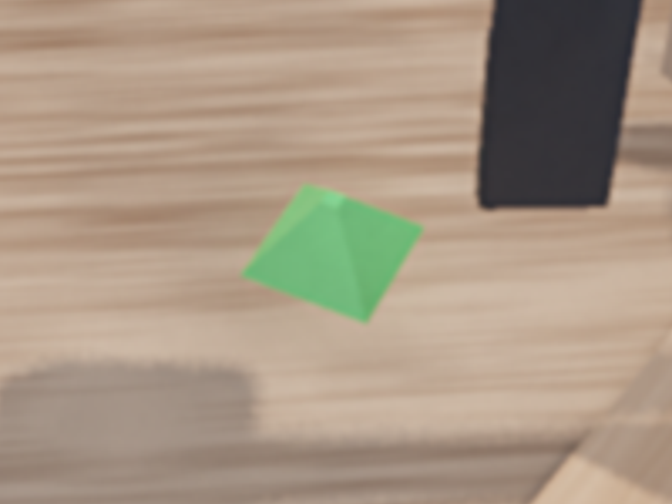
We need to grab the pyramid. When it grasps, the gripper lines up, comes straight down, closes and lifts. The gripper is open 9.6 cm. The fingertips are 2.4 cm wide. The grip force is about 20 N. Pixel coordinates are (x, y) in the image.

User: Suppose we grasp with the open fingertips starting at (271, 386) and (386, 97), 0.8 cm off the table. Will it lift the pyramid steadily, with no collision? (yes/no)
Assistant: no
